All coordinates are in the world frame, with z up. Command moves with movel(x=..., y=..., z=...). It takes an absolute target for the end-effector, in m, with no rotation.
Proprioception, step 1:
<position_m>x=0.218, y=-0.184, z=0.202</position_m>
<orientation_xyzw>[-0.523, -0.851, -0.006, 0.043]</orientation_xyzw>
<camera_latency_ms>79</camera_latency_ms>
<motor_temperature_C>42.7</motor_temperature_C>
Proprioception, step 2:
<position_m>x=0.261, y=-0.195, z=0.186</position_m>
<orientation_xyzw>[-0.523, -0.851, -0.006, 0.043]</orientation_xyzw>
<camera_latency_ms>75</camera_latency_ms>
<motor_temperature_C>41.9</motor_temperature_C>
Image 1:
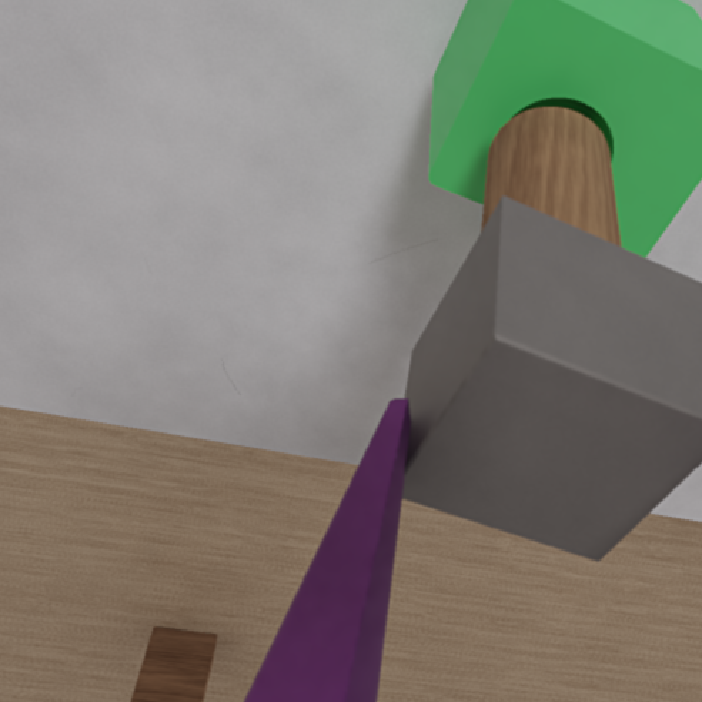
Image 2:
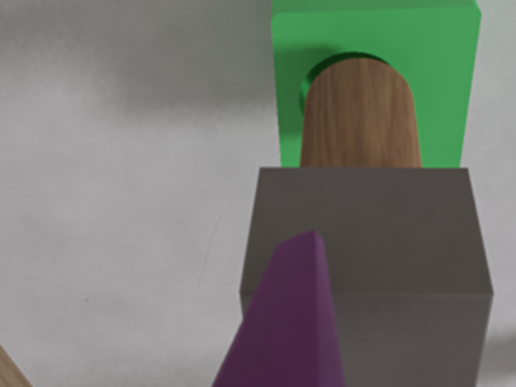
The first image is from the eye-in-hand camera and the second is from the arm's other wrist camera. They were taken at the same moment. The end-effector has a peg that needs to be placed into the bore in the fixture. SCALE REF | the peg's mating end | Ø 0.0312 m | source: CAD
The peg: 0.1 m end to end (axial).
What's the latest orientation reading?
[-0.523, -0.851, -0.006, 0.043]
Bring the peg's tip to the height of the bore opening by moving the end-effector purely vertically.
movel(x=0.261, y=-0.195, z=0.177)
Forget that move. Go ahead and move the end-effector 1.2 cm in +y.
movel(x=0.261, y=-0.183, z=0.186)
